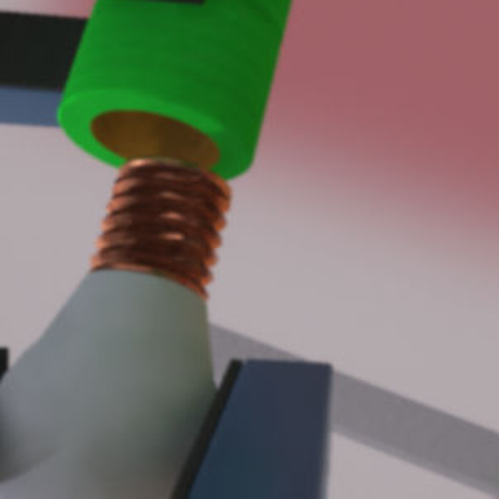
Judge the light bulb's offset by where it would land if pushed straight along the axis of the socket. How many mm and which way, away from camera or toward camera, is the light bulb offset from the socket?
3 mm away from the camera.
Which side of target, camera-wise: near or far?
Far.
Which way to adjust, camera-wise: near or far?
Near.
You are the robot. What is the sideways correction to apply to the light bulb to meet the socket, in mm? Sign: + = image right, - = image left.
-4 mm
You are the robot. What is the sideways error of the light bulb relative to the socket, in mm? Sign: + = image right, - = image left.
+4 mm
